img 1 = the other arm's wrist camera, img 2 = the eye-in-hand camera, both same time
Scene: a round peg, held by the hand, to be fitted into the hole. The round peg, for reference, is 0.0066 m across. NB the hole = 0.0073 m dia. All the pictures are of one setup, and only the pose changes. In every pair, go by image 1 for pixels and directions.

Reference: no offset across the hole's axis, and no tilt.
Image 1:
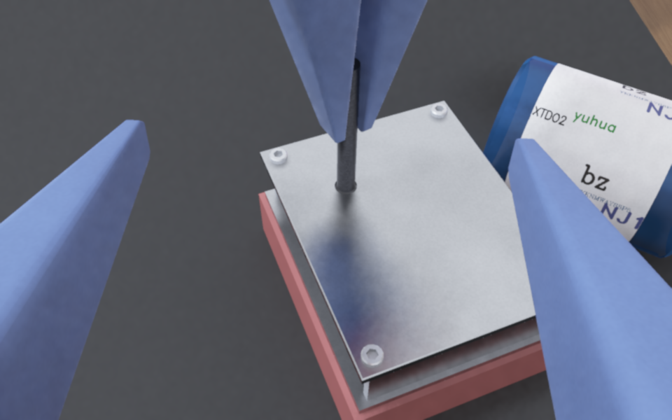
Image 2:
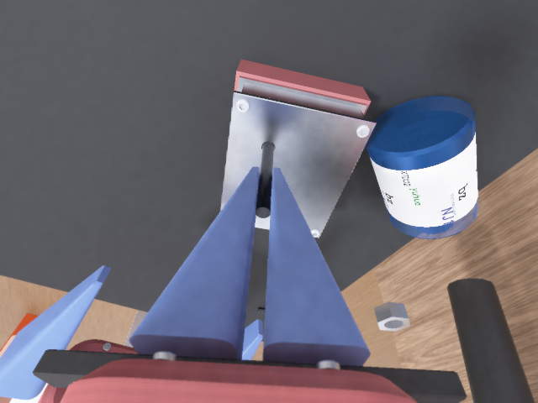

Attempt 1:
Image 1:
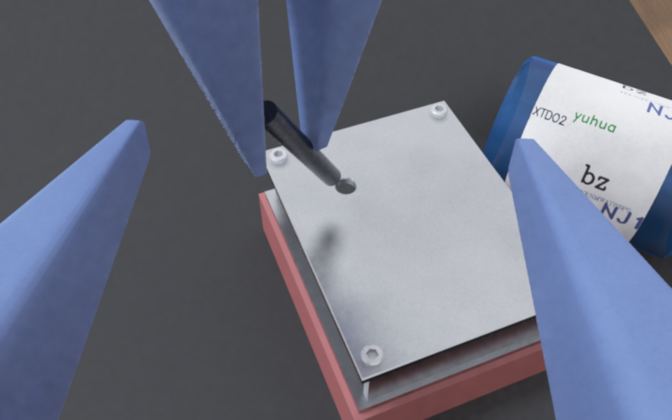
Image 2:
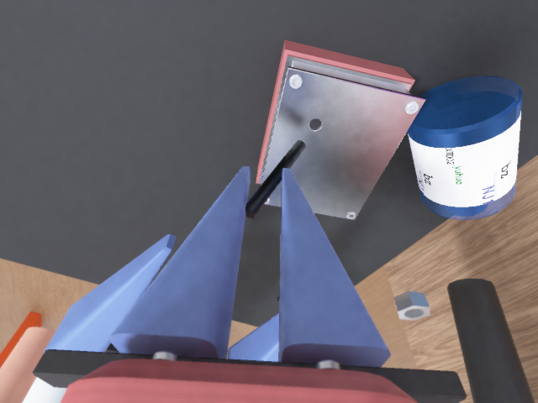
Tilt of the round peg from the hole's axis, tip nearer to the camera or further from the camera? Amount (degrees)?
23° further
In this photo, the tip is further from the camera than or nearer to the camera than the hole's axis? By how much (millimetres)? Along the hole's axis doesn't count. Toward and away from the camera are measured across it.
9.1 mm nearer
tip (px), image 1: (331, 176)
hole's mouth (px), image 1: (345, 185)

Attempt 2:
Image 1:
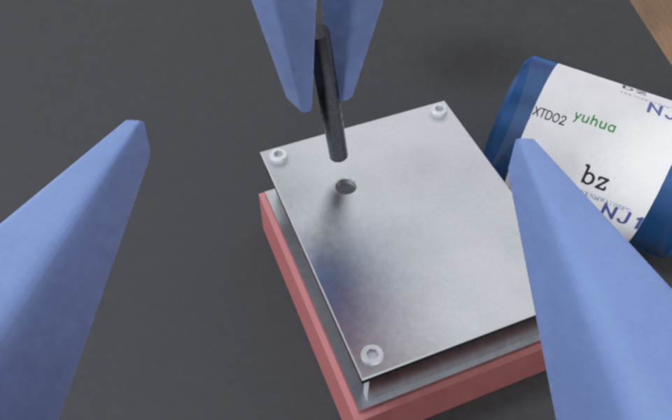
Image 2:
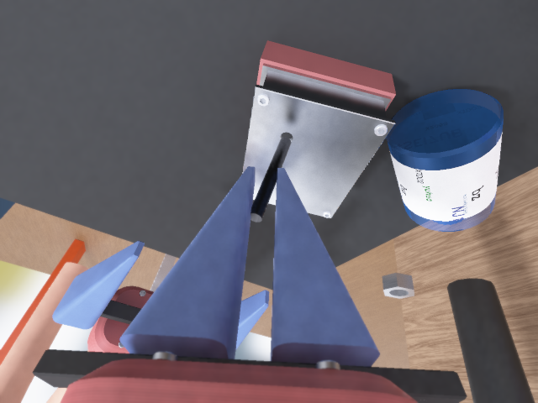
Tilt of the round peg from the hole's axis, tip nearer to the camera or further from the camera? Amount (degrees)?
4° further
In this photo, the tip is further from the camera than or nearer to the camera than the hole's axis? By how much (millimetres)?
5.0 mm further
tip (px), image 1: (338, 155)
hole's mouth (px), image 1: (345, 185)

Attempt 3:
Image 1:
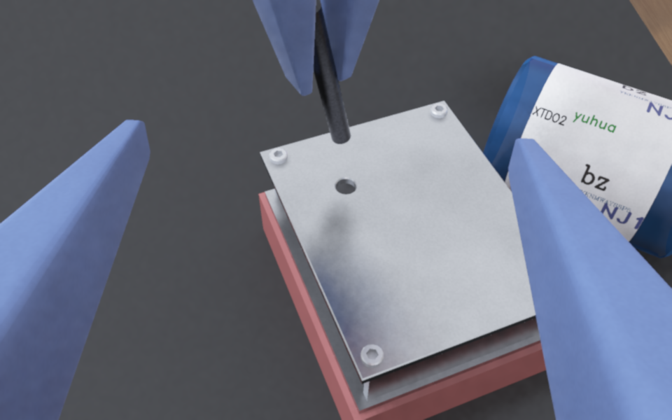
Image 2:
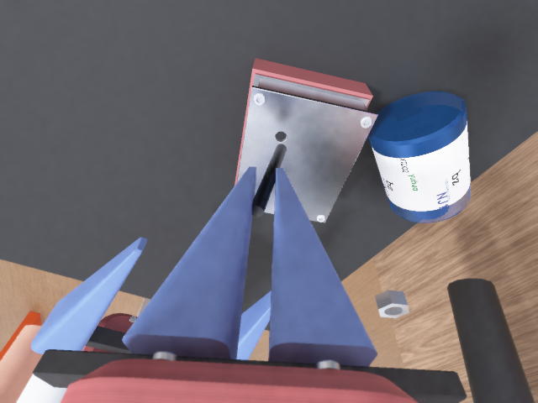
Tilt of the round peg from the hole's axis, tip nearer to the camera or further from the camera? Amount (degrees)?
6° further
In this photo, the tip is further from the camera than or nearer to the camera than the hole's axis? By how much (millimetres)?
3.5 mm further
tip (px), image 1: (341, 136)
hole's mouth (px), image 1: (345, 185)

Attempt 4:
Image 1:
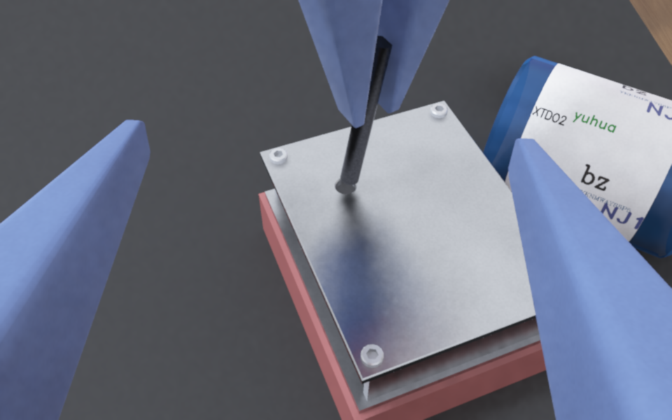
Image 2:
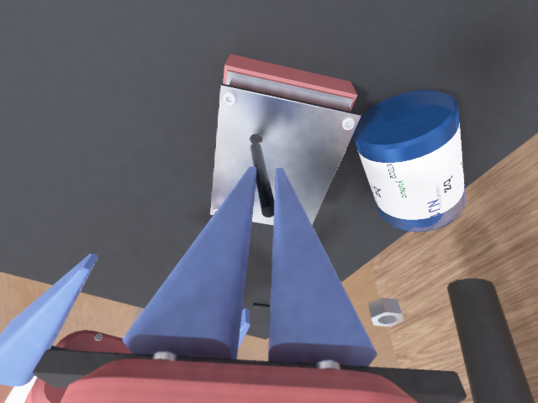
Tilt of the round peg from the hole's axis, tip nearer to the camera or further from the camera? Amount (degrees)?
6° nearer
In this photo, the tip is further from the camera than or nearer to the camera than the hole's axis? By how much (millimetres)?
1.4 mm nearer
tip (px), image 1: (349, 178)
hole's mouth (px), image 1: (345, 185)
